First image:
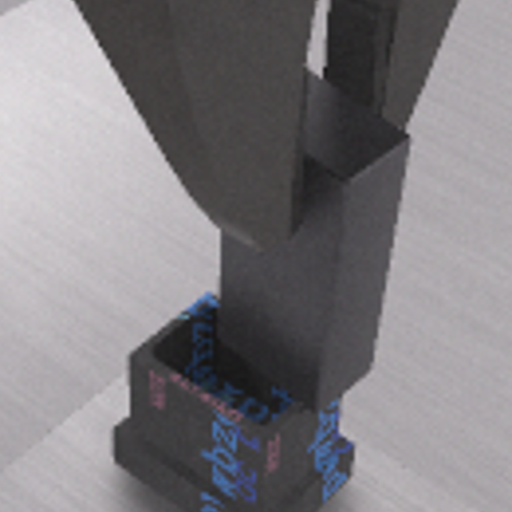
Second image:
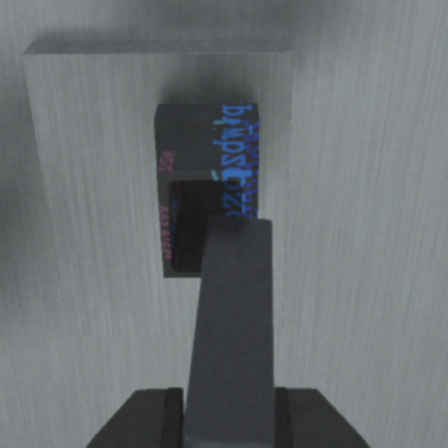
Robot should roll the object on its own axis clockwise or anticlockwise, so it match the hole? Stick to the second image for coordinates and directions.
anticlockwise
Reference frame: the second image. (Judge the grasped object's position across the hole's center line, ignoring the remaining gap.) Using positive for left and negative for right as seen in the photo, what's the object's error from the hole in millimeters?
-6 mm
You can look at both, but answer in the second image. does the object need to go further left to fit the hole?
yes
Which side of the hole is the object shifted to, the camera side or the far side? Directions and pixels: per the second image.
The far side, 5 mm.
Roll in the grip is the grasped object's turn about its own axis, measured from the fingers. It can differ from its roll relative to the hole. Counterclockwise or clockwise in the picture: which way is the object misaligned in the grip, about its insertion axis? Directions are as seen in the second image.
clockwise
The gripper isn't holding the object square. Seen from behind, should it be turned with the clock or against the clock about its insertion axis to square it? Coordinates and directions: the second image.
It should be turned against the clock.
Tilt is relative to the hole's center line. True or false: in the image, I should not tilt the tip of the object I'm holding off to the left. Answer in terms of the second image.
False
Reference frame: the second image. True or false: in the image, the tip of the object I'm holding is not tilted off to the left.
True
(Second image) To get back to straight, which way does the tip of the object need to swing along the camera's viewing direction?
Away from the camera
